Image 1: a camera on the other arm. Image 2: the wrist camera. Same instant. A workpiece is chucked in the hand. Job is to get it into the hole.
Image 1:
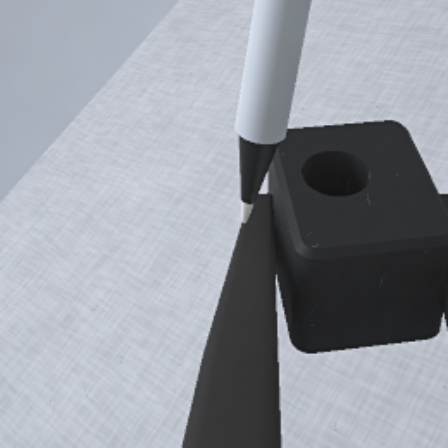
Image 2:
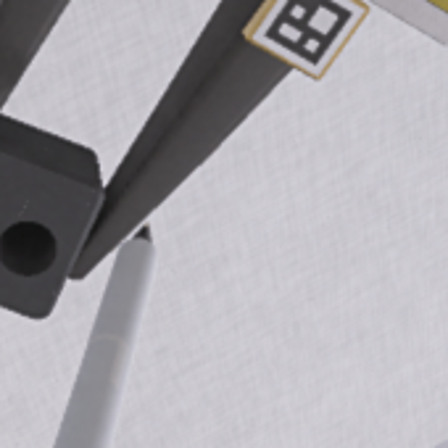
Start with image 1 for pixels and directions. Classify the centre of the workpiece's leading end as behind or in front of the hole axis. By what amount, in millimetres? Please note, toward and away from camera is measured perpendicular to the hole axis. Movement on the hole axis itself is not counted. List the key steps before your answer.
Image 1: leading end at (244, 221), hole at (335, 172)
Image 2: leading end at (147, 223), hole at (27, 248)
Let g be the gap along the axis, d the offset away from image 1's camera, and s the offset to the right in image 1
s ≈ -15.6 mm
In image 1 it looks -9.1 mm out along the axis: 0.75 g + 0.66 d + 0.04 s = -9.1
In image 2 it looks 24.6 mm across the axis (right is positive): -0.56 d - 0.83 s = 24.6
Solving: g = 7.0 mm, d = -20.8 mm
Answer: in front, 20.8 mm

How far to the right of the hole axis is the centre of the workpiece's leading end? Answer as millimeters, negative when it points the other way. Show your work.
Leading end at (244, 221), hole at (335, 172)
Gap along the axis ≈ 7.0 mm
Pushed straight in, it lands at (244, 252)
Its miss has a component of 88.0 px to the left
Scale that way ≈ 5.66 px/mm
Offset = 88.0 / 5.66 = 15.5 mm
Answer: -15.5

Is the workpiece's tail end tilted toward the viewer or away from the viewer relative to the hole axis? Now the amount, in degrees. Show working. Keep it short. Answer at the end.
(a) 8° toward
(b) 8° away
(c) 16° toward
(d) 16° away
Leading end at (244, 221)
30 mm back along its center line: (273, 56)
If it were straight, that would be at (244, 68)
The difference has a component of 16.8 px away from the viewer
At about 3.8 px/mm, that's 16.8 / 3.8 = 4.4 mm
Its tail end leans asin(4.4 / 30) = 8° that way, so its leading end points toward the viewer
Answer: b
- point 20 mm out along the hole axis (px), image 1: (342, 85)
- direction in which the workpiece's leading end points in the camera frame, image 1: [-0.15, 0.91, 0.38]
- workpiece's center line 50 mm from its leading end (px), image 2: (115, 334)
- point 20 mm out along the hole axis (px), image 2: (27, 285)
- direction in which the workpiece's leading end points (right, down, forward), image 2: [0.27, -0.37, 0.89]
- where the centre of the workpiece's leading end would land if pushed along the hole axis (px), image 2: (144, 211)

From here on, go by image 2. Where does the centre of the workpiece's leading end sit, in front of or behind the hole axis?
in front

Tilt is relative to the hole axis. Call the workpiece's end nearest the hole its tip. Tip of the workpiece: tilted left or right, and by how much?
Right by 11°

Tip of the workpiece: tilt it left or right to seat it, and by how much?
Left by 11°
